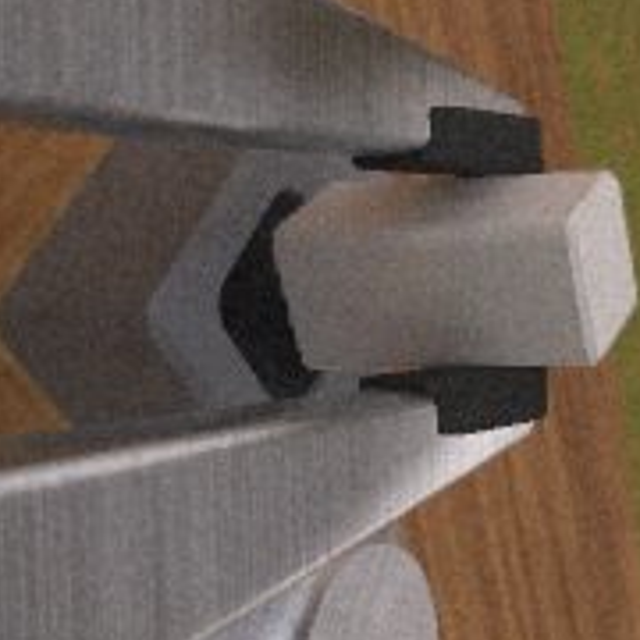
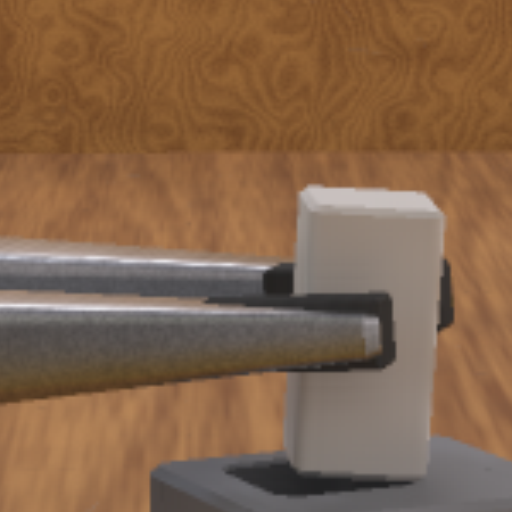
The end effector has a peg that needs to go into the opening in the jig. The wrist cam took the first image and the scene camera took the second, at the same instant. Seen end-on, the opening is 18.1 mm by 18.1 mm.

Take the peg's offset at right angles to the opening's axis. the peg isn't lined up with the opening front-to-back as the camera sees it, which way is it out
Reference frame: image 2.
back, away from the camera
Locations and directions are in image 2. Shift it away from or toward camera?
Toward
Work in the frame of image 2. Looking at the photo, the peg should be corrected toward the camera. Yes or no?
Yes
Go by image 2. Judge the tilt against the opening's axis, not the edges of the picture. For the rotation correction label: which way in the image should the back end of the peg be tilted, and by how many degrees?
Left, 4°
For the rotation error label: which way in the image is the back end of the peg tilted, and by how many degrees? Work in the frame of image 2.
Right, 4°
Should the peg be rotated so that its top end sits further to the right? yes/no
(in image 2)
no
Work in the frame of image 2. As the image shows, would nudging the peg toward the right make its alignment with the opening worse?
Yes
